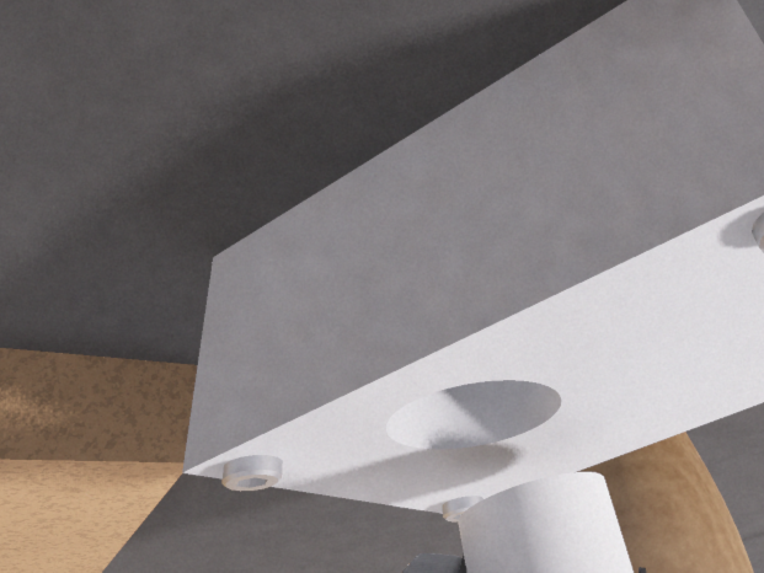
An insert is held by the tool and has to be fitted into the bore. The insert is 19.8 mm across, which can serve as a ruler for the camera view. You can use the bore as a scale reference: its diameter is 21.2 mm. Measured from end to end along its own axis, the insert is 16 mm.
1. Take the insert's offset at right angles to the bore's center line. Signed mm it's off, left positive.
-5.5 mm

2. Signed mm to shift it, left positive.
5.5 mm

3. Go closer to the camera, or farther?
Closer.

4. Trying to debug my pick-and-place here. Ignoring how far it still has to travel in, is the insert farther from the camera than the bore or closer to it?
Farther

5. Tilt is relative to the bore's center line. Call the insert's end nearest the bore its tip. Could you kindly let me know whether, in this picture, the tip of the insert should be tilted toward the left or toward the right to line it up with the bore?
The tip should be tilted toward the right.
